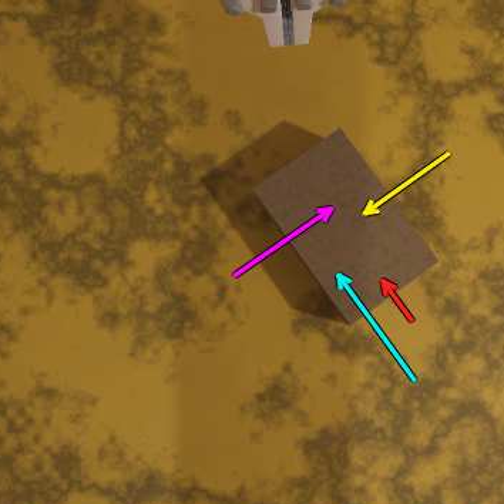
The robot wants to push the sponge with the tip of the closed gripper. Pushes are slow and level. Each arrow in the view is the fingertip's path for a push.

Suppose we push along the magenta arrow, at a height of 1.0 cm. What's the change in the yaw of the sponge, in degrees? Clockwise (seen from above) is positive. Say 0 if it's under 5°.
31

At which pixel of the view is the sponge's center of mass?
(343, 228)

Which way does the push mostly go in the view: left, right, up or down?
right
